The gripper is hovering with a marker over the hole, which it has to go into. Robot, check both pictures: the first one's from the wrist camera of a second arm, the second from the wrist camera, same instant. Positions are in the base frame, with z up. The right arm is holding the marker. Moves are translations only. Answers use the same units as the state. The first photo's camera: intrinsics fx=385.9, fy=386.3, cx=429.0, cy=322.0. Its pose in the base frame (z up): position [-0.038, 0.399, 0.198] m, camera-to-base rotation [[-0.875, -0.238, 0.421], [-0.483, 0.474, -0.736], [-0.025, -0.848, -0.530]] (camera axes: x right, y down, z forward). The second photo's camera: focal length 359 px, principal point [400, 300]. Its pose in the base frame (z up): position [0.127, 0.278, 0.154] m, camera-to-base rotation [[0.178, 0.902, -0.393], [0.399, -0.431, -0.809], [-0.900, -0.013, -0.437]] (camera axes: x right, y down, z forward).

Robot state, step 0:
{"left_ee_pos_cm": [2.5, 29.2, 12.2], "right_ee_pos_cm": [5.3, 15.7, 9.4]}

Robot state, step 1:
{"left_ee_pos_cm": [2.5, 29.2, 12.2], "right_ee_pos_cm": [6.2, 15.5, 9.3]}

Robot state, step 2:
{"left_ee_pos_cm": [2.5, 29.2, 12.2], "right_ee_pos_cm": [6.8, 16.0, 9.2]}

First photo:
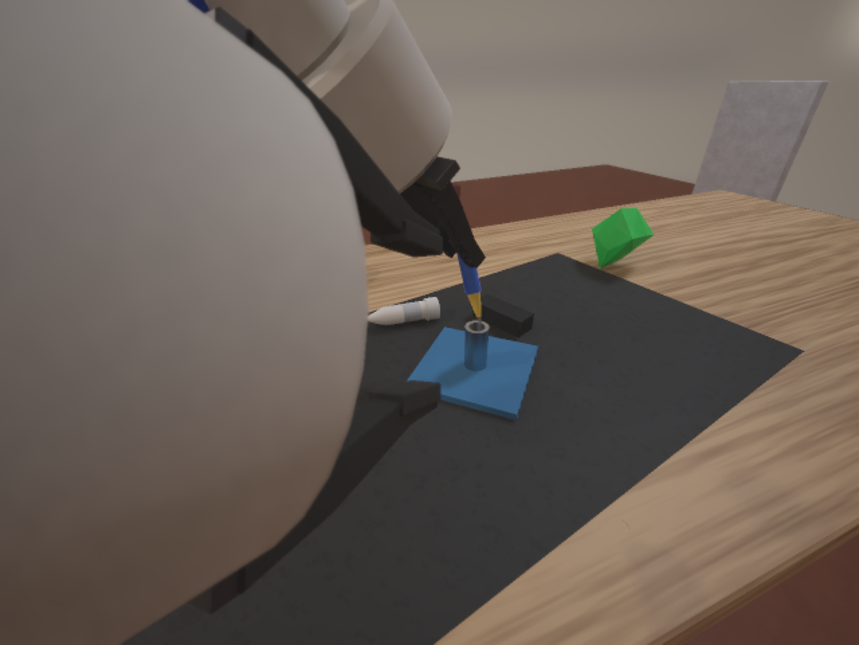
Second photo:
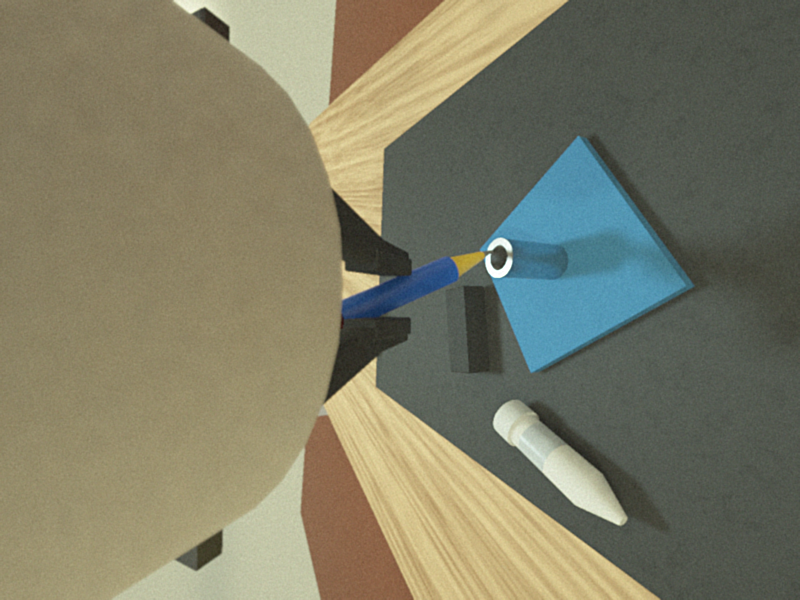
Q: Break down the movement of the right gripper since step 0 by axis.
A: [1.5, 0.3, -0.2]
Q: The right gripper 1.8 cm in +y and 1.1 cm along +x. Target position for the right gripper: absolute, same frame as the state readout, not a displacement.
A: [7.9, 17.8, 9.2]
